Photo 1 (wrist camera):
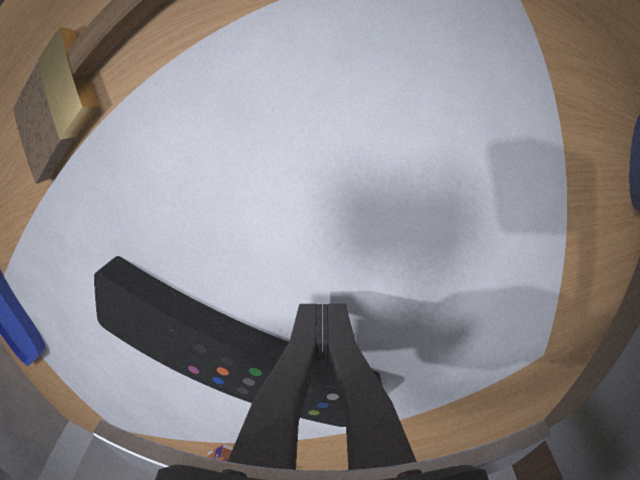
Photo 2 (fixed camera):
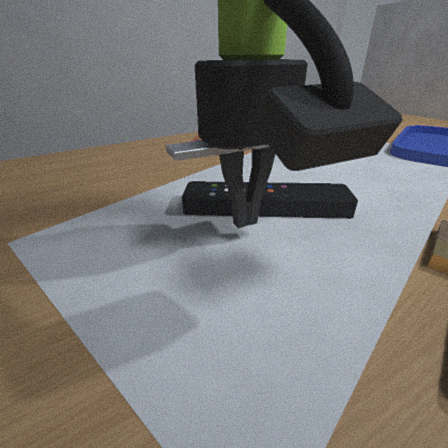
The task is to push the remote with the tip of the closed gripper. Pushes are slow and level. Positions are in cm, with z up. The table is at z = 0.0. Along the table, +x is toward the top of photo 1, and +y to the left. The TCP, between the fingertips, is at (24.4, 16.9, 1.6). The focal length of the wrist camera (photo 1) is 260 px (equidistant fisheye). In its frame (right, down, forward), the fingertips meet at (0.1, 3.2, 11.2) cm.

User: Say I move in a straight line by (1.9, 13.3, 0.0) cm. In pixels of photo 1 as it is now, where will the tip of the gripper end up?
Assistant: (87, 264)

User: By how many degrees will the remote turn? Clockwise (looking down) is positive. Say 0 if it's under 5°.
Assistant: 0

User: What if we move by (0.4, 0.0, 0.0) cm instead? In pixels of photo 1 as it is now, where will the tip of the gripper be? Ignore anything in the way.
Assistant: (322, 305)

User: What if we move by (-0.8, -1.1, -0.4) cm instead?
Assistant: (345, 321)

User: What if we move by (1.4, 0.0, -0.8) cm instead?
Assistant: (322, 276)

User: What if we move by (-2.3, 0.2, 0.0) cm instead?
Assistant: (318, 347)

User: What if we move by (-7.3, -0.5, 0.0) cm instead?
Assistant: (330, 399)
